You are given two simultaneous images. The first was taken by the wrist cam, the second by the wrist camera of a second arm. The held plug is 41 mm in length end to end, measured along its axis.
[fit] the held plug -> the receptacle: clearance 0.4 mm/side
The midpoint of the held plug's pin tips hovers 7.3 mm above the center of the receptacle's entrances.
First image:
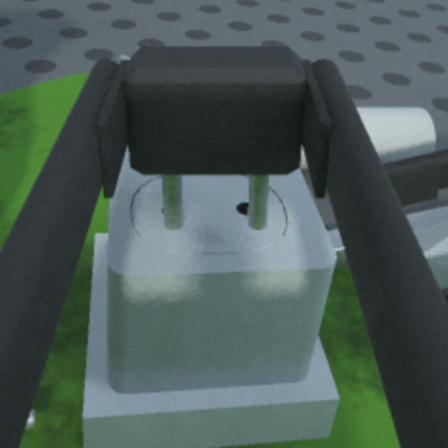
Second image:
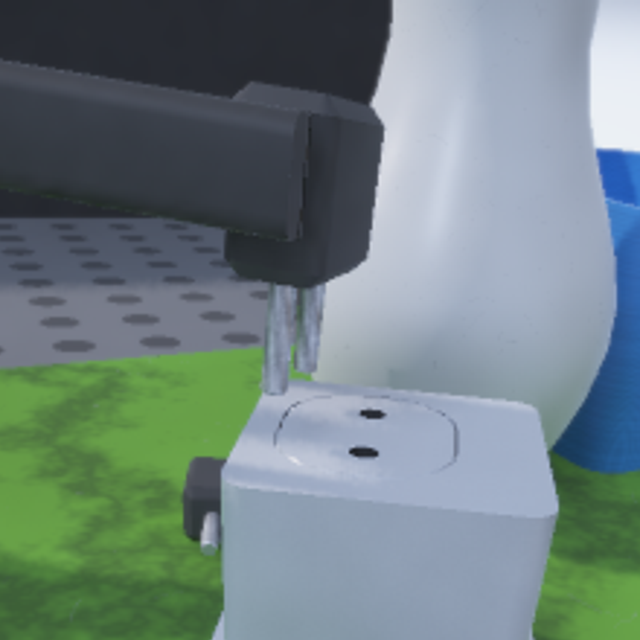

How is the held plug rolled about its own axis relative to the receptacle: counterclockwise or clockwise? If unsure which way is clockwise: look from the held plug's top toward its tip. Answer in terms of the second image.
clockwise

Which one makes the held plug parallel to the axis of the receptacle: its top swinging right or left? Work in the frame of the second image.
left

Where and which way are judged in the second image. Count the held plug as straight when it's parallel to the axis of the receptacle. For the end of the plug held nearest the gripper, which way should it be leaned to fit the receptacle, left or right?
left

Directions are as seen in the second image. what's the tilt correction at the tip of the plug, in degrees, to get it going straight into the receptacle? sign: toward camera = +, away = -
-4.4°

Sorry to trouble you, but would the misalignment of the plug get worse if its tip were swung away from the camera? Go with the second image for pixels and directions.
No

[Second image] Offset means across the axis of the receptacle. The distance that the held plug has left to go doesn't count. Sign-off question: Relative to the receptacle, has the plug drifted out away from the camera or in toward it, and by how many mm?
Out away from the camera, 2.3 mm

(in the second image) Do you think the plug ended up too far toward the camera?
No
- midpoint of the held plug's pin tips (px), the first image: x=215, y=225
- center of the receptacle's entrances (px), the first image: x=209, y=209
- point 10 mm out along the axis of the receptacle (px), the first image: x=212, y=177
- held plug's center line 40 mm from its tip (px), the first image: x=215, y=62
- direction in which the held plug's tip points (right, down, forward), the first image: [0.00, 0.91, 0.42]
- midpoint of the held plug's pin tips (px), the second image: x=290, y=381
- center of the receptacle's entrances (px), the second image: x=368, y=432
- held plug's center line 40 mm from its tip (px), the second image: x=316, y=107
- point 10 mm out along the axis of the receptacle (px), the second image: x=373, y=375
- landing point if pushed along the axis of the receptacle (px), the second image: x=289, y=422
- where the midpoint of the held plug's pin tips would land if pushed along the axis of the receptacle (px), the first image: x=212, y=249

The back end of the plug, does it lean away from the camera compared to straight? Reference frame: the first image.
Yes

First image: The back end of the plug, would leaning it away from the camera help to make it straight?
No
